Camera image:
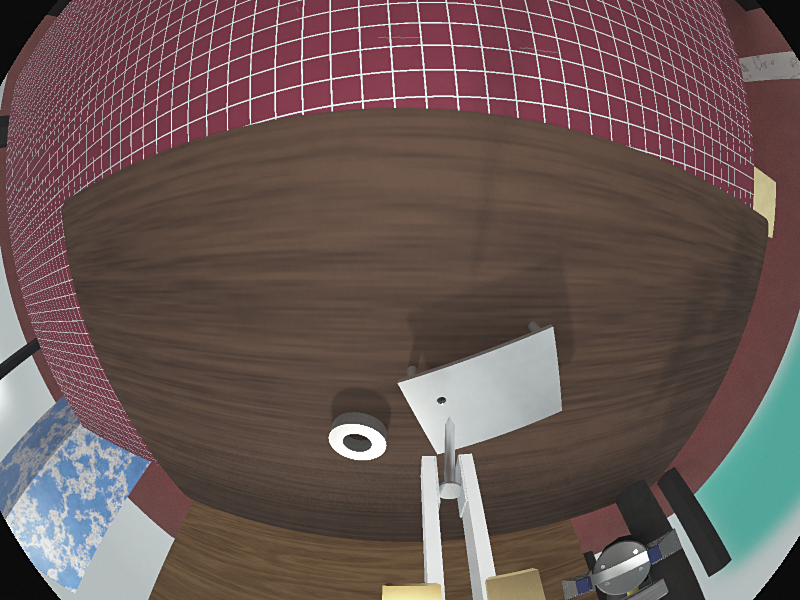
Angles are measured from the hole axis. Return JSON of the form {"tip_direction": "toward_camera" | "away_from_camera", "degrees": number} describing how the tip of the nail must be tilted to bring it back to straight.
{"tip_direction": "toward_camera", "degrees": 10}

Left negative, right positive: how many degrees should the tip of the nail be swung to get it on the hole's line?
-5°

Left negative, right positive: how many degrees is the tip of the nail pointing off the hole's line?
5°

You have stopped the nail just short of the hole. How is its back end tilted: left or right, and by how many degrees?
Left, 5°

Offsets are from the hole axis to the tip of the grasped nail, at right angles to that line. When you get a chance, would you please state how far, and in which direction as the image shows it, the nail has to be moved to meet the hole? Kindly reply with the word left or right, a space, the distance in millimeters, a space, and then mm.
left 2.5 mm

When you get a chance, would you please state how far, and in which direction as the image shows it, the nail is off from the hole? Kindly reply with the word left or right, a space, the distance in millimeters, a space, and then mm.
right 2.5 mm
